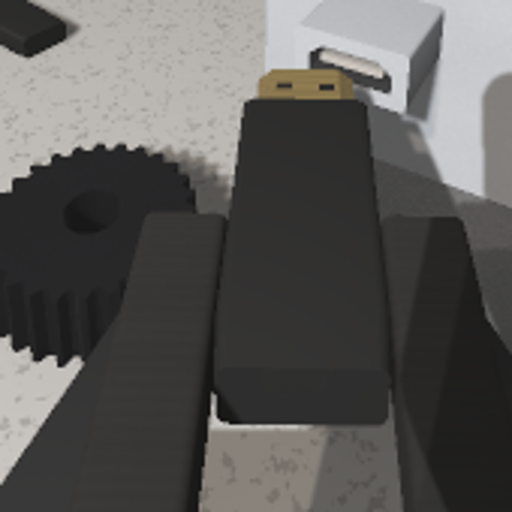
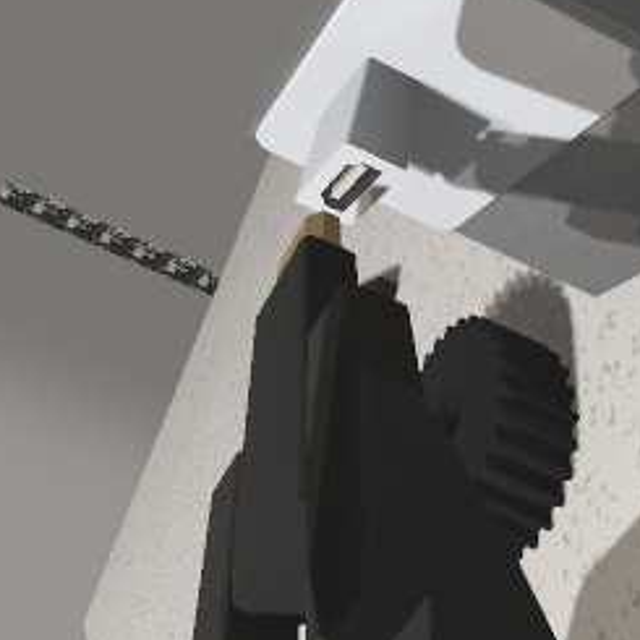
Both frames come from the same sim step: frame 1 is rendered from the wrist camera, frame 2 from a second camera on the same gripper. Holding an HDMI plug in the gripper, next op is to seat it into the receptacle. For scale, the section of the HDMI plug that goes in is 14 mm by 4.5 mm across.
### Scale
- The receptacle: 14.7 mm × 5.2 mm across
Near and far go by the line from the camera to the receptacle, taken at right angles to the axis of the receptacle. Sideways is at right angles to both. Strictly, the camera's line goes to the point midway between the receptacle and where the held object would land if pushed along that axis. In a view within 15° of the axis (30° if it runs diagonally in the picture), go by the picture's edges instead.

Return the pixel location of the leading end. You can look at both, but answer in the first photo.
(305, 81)
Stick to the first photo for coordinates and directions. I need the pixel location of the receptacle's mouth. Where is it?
(349, 68)
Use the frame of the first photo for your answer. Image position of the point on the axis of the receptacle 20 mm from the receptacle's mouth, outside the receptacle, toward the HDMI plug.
(291, 138)
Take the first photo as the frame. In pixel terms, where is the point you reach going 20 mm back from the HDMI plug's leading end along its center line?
(304, 179)
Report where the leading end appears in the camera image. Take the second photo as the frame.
(305, 246)
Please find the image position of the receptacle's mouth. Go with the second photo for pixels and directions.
(347, 186)
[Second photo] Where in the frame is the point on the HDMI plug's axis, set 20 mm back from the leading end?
(304, 346)
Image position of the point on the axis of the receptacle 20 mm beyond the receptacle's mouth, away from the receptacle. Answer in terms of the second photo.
(318, 304)
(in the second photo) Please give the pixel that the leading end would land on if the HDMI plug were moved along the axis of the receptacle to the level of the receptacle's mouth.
(322, 184)
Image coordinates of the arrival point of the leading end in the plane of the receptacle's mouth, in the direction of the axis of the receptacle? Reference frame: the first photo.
(337, 46)
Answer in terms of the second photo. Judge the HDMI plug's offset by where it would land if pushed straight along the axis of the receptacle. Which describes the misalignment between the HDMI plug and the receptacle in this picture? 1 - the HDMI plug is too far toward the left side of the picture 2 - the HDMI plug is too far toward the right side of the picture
1
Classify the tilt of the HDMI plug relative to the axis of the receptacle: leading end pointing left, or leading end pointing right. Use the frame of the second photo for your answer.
Left
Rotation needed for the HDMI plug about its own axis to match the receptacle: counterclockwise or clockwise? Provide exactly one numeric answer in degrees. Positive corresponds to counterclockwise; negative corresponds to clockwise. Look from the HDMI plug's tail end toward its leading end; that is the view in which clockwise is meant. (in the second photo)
-1
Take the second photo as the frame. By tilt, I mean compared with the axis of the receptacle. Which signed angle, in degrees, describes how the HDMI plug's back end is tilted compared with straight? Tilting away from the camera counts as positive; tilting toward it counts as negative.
-25°
